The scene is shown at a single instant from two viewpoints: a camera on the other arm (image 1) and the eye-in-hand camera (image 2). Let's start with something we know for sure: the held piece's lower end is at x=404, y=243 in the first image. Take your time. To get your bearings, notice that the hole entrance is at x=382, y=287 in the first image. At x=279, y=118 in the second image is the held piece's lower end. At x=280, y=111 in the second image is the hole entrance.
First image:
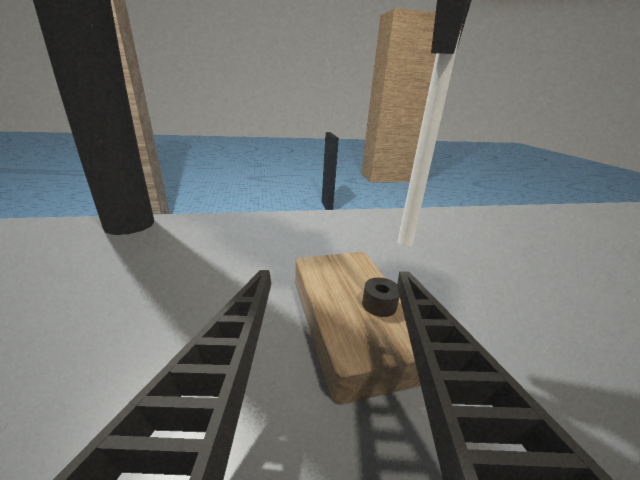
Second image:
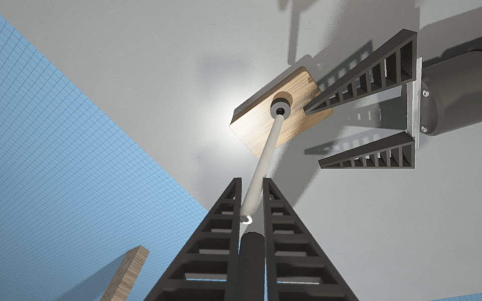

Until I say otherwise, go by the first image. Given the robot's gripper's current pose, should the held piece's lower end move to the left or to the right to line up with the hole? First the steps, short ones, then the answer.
Tip at x=404, y=243, hole at x=382, y=287
Gap along the axis ≈ 29.2 mm
Pushed straight in, it lands at x=394, y=289
Its miss has a component of 12.2 px to the right
Scale that way ≈ 1.87 px/mm
Offset = 12.2 / 1.87 = 6.5 mm
Final answer: left

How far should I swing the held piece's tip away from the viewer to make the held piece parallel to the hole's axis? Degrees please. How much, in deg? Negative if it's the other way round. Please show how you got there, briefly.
If it were straight, the held piece would be seen about 63° from end-on
It's seen about 73° from end-on
Its rear end leans 73 - 63 = 10° away from the viewer, so its tip points toward the viewer
Final answer: +10
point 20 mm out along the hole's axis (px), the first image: x=388, y=257
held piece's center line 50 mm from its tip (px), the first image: x=427, y=139
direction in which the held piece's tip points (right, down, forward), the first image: [-0.11, 0.94, 0.33]
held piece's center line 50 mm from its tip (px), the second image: x=268, y=150
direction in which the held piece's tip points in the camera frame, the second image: [0.28, -0.55, 0.78]
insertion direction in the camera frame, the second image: [0.12, -0.56, 0.82]
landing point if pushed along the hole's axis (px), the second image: x=279, y=105
